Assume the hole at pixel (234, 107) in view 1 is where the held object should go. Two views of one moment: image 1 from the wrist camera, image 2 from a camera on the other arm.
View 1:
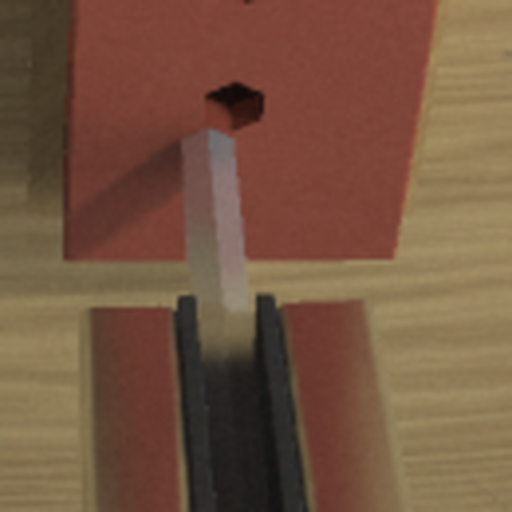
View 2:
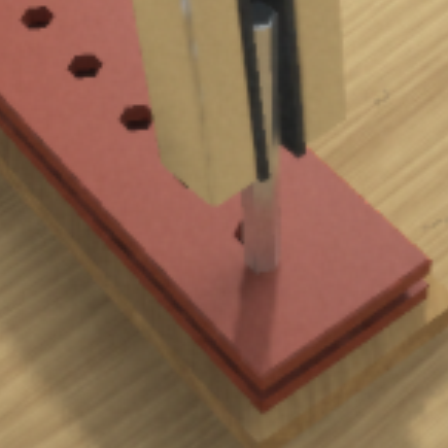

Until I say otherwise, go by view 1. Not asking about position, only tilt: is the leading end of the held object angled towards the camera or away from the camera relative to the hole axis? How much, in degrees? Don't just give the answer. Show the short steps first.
Leading end at (206, 147)
30 mm back along its center line: (231, 443)
If it were straight, that would be at (231, 443)
The difference has a component of 0.0 px towards the camera
At about 9.05 px/mm, that's 0.0 / 9.05 = 0.0 mm
Its tail end leans asin(0.0 / 30) = 0° that way
Final answer: 0 degrees
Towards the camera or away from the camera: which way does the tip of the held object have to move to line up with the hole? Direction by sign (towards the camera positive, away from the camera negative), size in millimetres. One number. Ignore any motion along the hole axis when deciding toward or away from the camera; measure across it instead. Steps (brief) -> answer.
View 1: leading end at (206, 147), hole at (234, 107)
View 2: leading end at (262, 260), hole at (253, 233)
Let g be the gap along the axis, d the offset away from view 1's camera, and s the offset to the right in view 1
s ≈ -2.4 mm
In view 1 it looks 3.0 mm out along the axis: 0.67 g + 0.74 d + 0.01 s = 3.0
In view 2 it looks -3.5 mm out along the axis: 0.6 g - 0.57 d + 0.56 s = -3.5
Solving: g = 0.2 mm, d = 3.9 mm
Final answer: 3.9
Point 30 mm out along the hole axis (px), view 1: (263, 402)
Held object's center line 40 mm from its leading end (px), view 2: (255, 36)
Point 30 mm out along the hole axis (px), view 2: (247, 72)
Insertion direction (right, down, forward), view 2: [0.08, 0.69, 0.72]
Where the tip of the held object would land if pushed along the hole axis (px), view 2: (262, 260)
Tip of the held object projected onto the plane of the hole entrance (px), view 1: (206, 146)
